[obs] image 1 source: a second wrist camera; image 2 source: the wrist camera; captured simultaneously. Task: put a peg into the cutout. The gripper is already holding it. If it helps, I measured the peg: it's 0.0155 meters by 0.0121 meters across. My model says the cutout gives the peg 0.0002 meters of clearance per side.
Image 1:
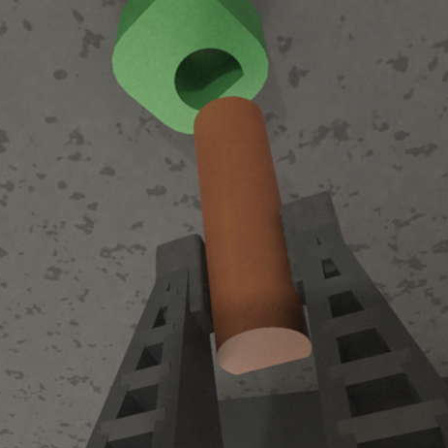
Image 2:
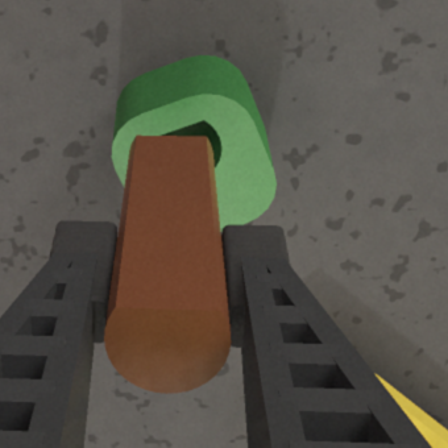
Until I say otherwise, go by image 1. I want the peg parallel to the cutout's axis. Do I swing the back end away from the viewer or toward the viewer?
Toward
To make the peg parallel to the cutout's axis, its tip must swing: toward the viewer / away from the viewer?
Away
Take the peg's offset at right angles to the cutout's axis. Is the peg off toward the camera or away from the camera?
away from the camera
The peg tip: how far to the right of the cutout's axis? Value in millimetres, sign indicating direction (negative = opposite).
4
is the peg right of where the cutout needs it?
yes
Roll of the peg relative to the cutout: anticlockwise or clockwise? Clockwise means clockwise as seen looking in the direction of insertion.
Clockwise
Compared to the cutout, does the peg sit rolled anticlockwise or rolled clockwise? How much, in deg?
Clockwise, 22°
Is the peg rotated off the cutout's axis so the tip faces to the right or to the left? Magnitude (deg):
Left, 3°
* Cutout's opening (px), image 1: (209, 81)
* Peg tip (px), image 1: (228, 125)
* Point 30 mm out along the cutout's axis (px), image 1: (211, 158)
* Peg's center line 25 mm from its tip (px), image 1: (241, 209)
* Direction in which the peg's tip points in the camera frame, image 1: [-0.04, -0.78, 0.62]
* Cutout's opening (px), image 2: (181, 149)
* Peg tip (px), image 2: (171, 158)
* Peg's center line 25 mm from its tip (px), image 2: (169, 220)
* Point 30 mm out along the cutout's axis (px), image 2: (184, 239)
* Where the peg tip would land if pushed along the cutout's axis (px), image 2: (170, 126)
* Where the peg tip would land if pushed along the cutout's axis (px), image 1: (226, 96)
